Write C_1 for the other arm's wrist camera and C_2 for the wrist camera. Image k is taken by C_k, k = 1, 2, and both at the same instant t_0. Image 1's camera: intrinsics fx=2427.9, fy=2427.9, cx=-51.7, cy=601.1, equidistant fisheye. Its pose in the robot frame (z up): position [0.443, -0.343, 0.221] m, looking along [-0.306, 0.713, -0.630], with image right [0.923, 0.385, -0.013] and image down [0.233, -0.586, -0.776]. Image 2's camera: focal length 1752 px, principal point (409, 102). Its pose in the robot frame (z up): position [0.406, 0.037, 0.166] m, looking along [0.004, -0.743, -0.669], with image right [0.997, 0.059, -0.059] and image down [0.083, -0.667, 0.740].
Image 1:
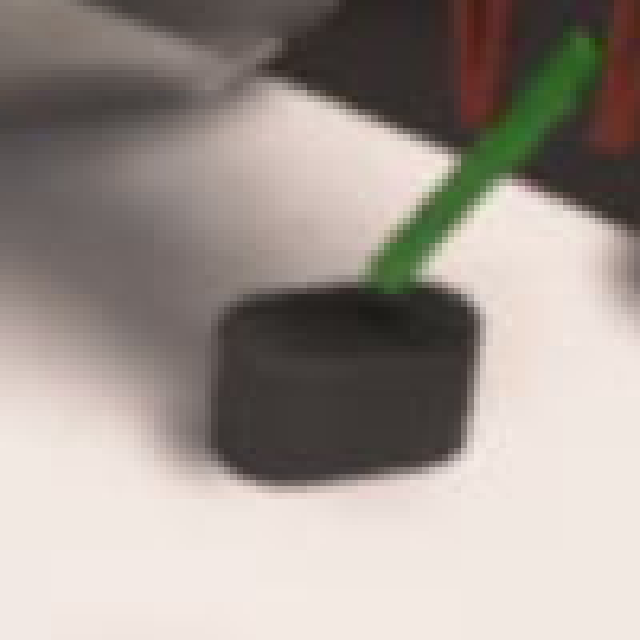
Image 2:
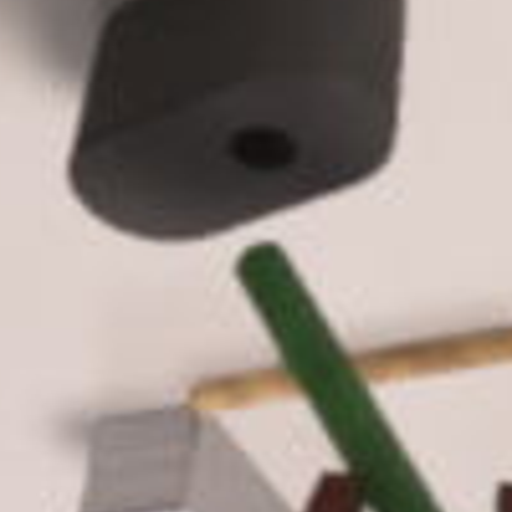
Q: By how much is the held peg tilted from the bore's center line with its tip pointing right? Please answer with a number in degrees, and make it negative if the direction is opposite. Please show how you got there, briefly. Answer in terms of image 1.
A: Tip at (379, 280)
30 mm back along its center line: (530, 114)
If it were straight, that would be at (401, 58)
The difference has a component of 134.3 px right
At about 8.69 px/mm, that's 134.3 / 8.69 = 15.5 mm
Its back end leans asin(15.5 / 30) = 31° that way, so its tip points left
Answer: -31
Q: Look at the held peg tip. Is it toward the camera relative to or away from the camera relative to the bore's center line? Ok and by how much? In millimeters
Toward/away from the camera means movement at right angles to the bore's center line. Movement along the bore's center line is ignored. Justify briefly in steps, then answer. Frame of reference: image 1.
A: Image 1: tip at (379, 280), bore at (384, 314)
Image 2: tip at (255, 254), bore at (263, 149)
Let g be the gap along the axis, d the offset away from image 1's camera, and s the offset to the right in image 1
s ≈ -1.0 mm
In image 1 it looks 4.0 mm out along the axis: 0.85 g + 0.53 d = 4.0
In image 2 it looks 9.8 mm out along the axis: 0.77 g - 0.61 d - 0.19 s = 9.8
Solving: g = 8.1 mm, d = -5.5 mm
Answer: 5.5 mm toward
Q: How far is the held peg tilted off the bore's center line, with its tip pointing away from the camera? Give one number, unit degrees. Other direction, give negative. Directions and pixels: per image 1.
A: 4
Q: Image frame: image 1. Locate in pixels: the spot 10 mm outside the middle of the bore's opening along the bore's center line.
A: (391, 245)
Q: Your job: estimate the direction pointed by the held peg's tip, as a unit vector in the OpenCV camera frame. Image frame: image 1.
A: [-0.48, 0.57, 0.67]
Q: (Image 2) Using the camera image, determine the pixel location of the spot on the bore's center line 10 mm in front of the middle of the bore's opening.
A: (251, 233)
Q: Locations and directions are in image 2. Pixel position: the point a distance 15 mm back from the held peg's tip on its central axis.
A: (325, 374)
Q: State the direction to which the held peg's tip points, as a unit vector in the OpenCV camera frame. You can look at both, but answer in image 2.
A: [-0.47, -0.65, 0.60]
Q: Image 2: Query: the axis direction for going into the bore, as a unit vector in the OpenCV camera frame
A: [0.06, -0.74, 0.67]
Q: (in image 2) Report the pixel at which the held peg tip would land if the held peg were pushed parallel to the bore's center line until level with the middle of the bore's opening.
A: (265, 186)
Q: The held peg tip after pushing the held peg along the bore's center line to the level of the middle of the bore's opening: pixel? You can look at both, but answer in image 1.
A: (374, 337)
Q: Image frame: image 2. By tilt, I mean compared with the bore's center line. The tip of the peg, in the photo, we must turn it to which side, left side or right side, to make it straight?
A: right
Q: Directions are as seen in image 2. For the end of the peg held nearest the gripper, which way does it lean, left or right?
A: right
